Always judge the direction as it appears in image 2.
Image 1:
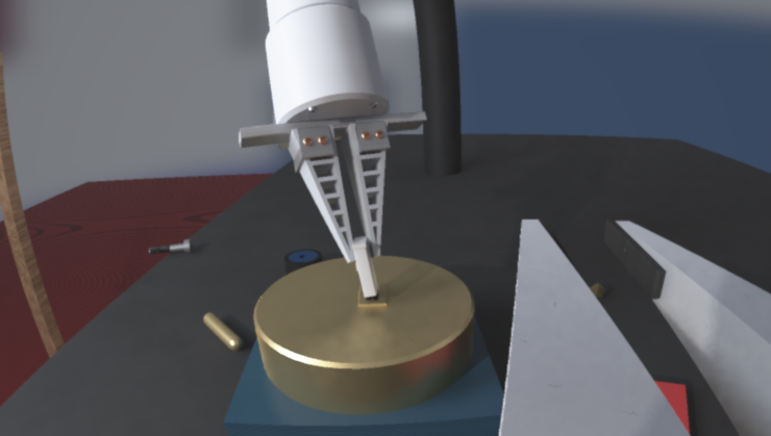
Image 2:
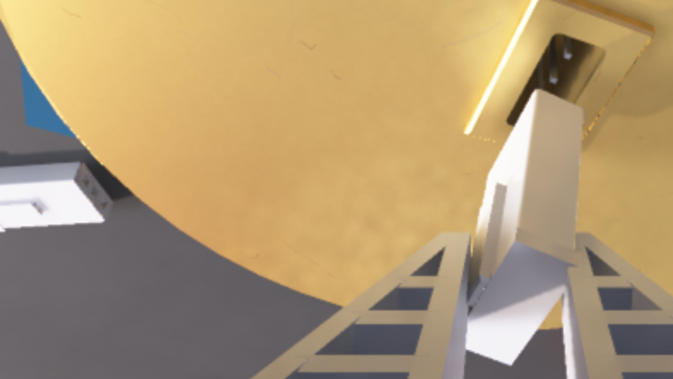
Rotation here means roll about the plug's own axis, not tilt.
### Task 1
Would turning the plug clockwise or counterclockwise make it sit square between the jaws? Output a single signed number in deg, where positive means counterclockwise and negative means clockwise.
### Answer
24.3
